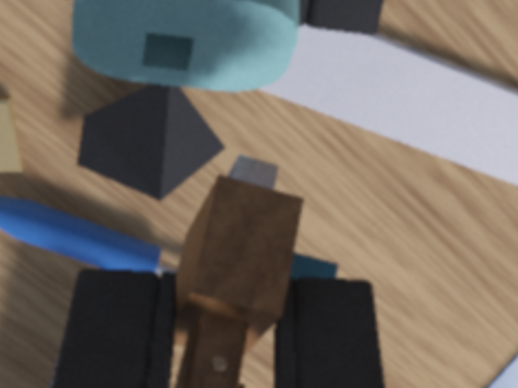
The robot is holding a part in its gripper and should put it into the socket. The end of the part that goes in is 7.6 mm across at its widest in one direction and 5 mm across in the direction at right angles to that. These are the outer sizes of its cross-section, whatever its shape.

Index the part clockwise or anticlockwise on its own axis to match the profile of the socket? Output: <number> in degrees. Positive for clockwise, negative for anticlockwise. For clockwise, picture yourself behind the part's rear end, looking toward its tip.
-5
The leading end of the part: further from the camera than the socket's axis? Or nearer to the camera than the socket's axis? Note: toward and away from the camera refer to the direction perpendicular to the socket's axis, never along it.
further
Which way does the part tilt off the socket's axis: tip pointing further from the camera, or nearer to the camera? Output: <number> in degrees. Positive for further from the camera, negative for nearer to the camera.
1
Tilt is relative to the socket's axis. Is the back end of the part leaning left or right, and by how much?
Left, 9°
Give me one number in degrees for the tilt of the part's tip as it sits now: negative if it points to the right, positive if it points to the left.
-9°
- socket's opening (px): (167, 52)
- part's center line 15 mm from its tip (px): (226, 286)
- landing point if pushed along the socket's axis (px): (255, 80)
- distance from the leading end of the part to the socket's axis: 12.0 mm
